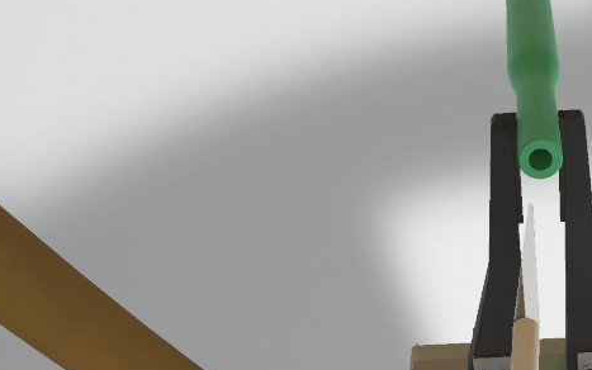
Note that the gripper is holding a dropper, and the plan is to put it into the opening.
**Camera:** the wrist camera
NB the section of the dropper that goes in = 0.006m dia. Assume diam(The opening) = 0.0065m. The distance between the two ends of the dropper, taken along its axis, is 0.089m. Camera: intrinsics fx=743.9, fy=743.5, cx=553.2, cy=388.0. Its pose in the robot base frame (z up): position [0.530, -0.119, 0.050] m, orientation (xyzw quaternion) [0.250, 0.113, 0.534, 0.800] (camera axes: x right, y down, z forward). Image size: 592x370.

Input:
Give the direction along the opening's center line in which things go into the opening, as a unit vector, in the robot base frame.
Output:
[0.86, -0.46, 0.22]

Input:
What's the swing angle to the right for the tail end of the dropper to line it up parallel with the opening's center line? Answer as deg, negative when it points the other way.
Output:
+4

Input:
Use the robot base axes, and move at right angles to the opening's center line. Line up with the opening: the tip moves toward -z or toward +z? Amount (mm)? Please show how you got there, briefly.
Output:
Move to the right ≈ 3.3 mm, along [0.46, 0.89, 0.06]
Move away from the viewer ≈ -4.8 mm, along [-0.22, 0.05, 0.97]
z: 3.3 × 0.06 + -4.8 × 0.97 = -4.5 mm
So: 4.5 mm -z

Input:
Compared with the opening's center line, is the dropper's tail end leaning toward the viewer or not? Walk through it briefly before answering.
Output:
If it were straight, the dropper would be seen about 32° from end-on
It's seen about 43° from end-on
Its tail end leans 43 - 32 = 11° away from the viewer, so its tip points toward the viewer
So: no

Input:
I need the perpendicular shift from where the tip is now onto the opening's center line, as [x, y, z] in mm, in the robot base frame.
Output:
[2.6, 2.7, -4.5]

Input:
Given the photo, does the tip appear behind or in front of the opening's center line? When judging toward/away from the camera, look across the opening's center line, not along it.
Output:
behind

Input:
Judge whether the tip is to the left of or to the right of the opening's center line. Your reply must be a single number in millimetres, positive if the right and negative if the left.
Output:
-3.3

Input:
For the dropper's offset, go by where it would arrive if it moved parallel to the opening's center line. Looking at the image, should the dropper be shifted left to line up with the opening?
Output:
No
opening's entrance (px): (540,159)
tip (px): (530,205)
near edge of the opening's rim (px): (539,148)
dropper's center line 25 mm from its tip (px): (528,277)
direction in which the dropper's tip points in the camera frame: [0.01, -0.84, 0.55]

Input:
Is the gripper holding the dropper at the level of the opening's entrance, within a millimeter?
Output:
no
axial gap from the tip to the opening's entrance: 14.4 mm
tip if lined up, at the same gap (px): (542,187)
